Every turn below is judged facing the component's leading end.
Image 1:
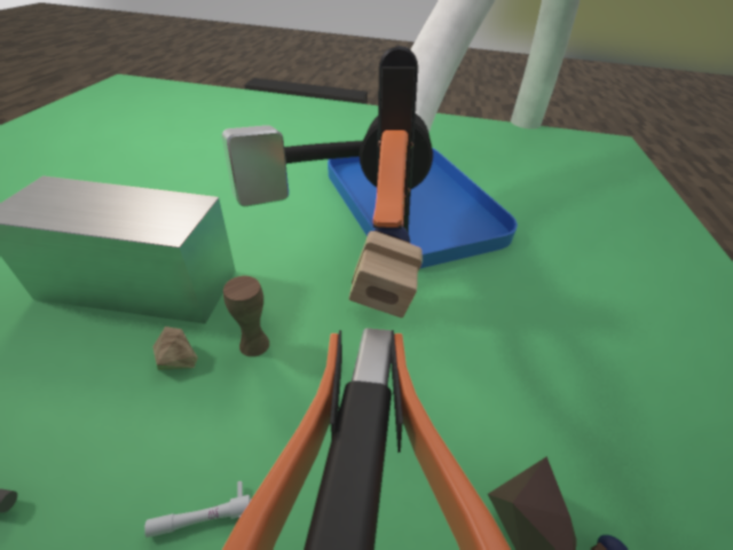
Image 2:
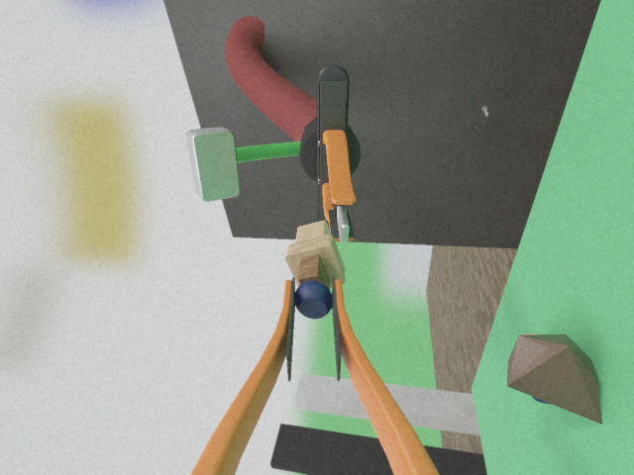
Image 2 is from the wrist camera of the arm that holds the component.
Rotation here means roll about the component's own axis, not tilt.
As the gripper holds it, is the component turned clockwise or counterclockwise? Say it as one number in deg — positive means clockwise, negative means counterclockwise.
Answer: 18
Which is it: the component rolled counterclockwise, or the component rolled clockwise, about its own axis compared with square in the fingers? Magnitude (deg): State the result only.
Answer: clockwise, 18 deg
